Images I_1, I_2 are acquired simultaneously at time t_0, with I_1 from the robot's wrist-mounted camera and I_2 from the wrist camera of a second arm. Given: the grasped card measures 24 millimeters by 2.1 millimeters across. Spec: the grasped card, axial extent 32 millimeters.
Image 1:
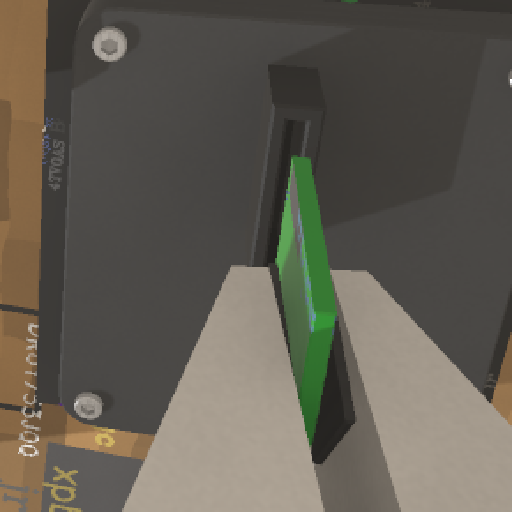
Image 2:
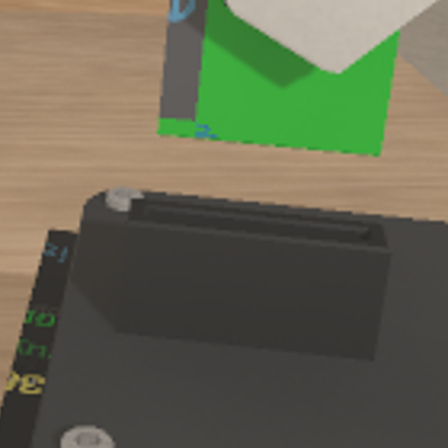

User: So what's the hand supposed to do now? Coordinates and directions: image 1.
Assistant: It's lined up and straight, so guide it straight in.
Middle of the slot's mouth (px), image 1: (284, 201)
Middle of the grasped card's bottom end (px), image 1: (288, 239)
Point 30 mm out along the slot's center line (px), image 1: (300, 339)
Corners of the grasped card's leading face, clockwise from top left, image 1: (292, 155), (309, 157), (284, 316), (267, 314)
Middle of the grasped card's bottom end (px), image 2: (267, 142)
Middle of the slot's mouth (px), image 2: (257, 222)
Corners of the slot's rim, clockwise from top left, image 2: (149, 206), (366, 228), (369, 238), (148, 215)
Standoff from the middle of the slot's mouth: 9.6 mm
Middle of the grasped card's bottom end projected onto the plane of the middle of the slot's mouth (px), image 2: (257, 222)
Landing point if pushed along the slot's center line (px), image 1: (283, 201)
